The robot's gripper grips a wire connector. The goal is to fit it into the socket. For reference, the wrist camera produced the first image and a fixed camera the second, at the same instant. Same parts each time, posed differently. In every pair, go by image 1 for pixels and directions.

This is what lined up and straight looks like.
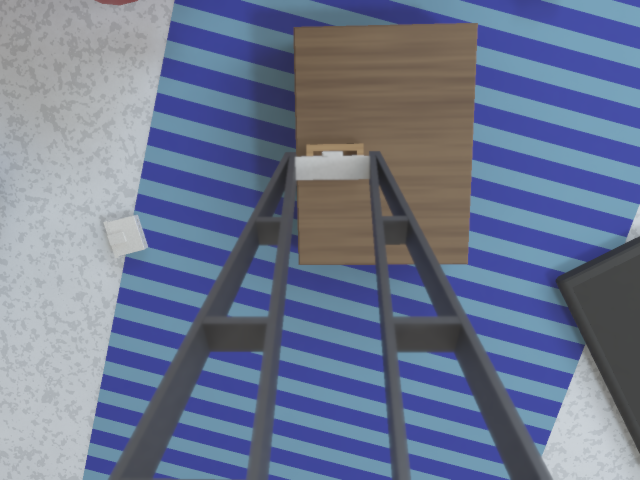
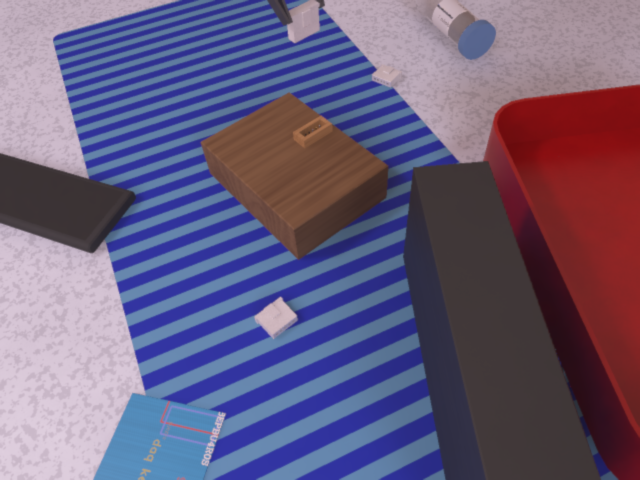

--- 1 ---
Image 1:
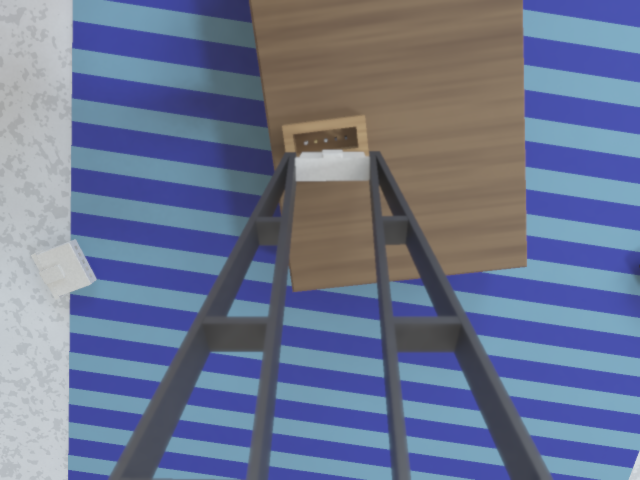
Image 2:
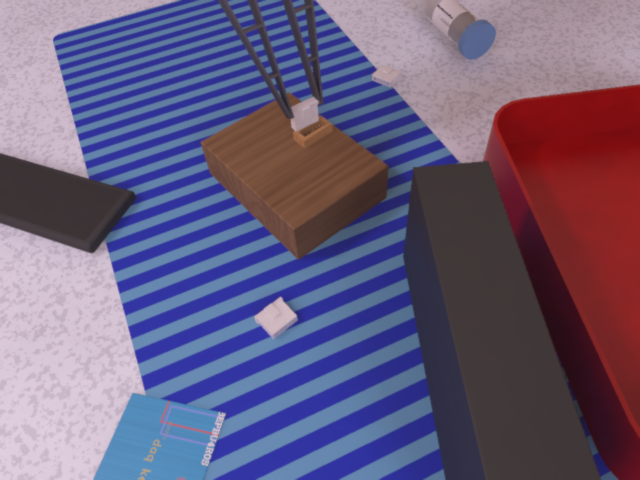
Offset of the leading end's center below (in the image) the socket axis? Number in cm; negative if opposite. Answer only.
0.6

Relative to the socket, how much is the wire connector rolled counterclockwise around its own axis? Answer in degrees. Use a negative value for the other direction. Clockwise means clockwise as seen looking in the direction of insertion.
-6

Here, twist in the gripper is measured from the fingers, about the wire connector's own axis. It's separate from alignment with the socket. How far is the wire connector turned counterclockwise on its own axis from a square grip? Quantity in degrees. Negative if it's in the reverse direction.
0

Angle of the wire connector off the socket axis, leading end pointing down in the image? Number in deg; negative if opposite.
0

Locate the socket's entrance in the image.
(325,141)

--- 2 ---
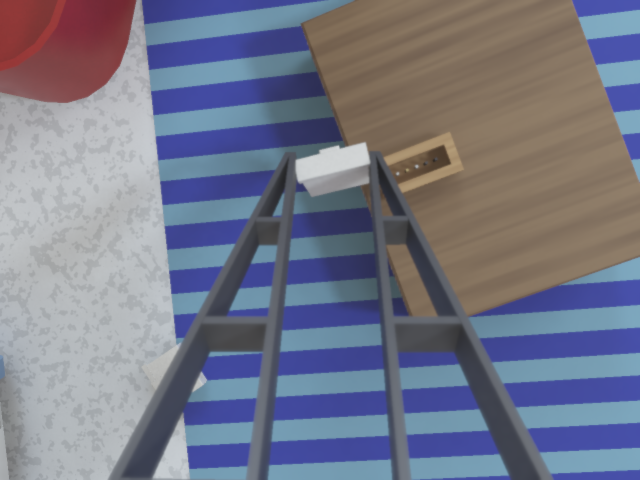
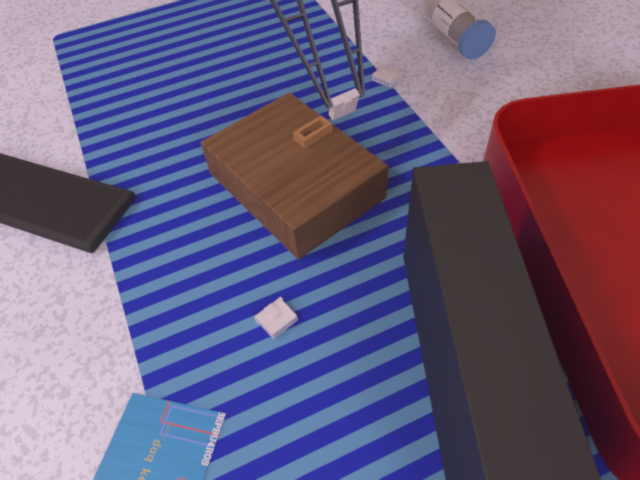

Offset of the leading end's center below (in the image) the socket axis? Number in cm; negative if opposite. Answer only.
0.5

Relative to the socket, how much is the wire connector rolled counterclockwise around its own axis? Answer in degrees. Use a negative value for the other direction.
-8

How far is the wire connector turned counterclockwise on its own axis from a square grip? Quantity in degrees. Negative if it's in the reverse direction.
11

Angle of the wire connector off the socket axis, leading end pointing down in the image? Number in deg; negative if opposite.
14

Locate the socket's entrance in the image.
(417,165)

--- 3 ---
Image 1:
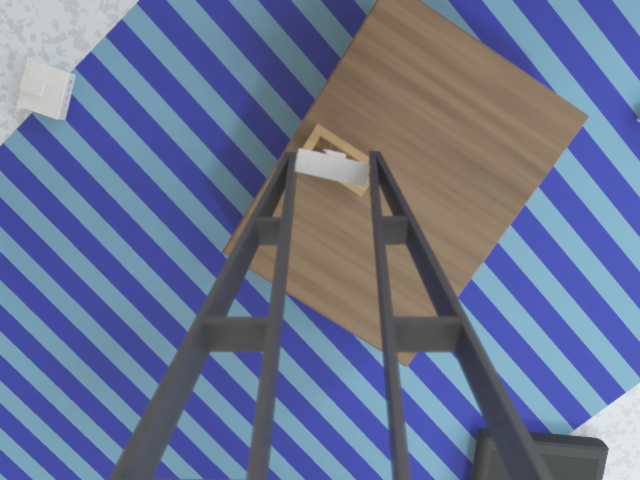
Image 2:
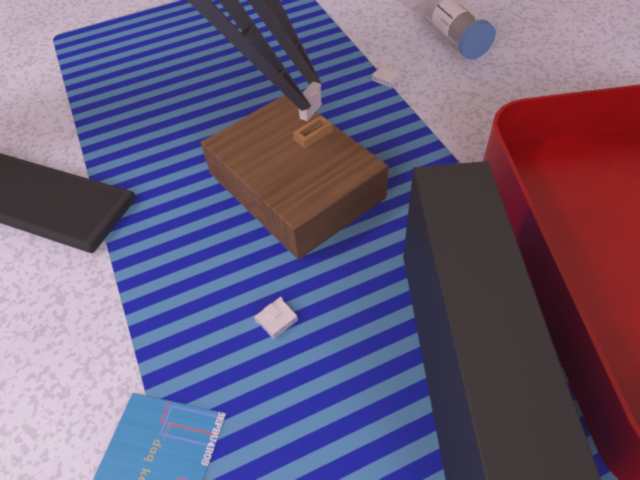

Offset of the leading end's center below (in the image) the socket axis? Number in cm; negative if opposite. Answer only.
0.1

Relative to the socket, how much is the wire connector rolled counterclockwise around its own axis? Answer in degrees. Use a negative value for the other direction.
20

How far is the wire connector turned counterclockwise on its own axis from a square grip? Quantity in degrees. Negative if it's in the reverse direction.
-14

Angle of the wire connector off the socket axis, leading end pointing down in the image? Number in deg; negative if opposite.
0

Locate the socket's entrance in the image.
(340,160)

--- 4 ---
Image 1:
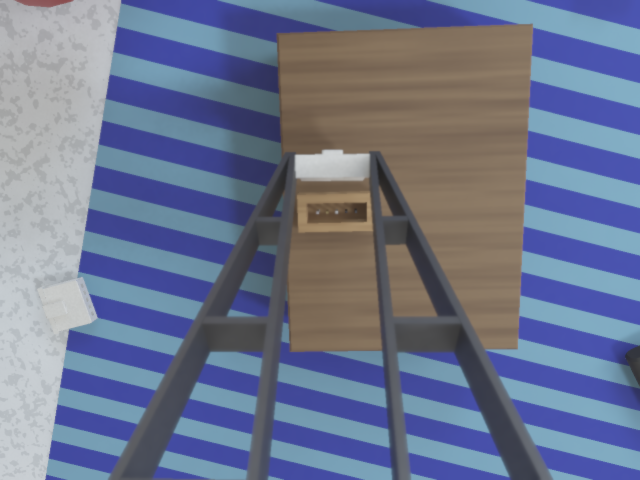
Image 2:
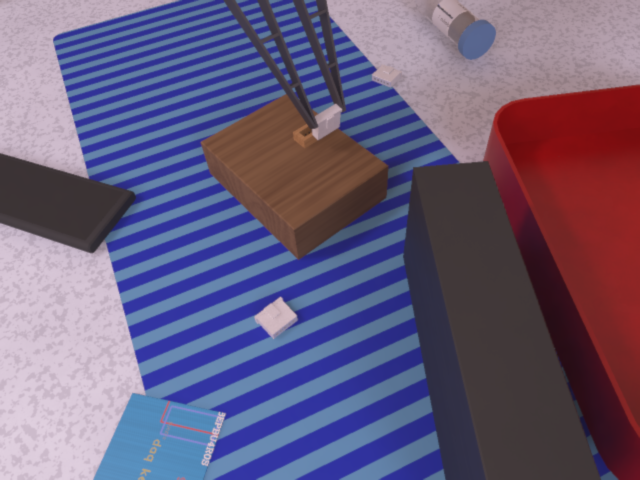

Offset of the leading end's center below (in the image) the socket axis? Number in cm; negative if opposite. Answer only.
-1.3

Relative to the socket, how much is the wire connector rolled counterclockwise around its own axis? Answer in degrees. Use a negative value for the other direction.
-1

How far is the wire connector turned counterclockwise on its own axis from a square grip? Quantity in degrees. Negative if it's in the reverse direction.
0

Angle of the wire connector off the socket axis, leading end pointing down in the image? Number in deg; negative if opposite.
8

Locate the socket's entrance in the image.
(336,212)

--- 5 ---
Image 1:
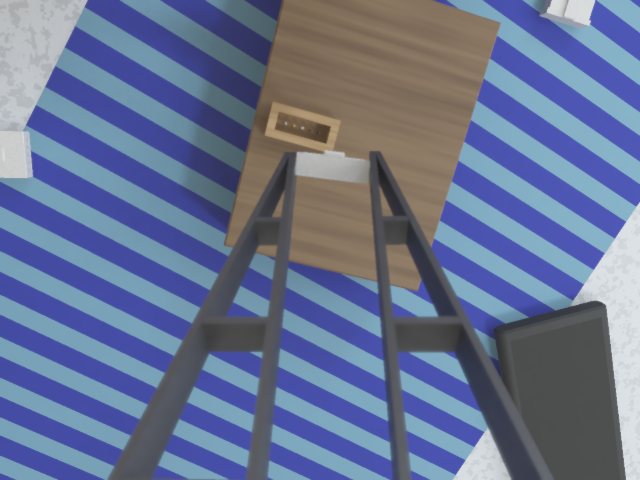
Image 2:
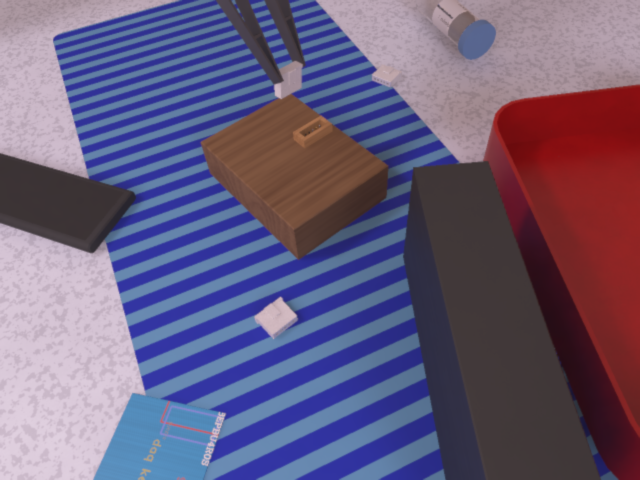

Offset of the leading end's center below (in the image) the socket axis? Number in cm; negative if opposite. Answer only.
1.1

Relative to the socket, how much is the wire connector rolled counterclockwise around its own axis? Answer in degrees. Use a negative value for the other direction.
8

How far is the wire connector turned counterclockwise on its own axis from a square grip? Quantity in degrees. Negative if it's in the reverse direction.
-8

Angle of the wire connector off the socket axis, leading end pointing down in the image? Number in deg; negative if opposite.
1

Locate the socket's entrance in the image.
(302,128)
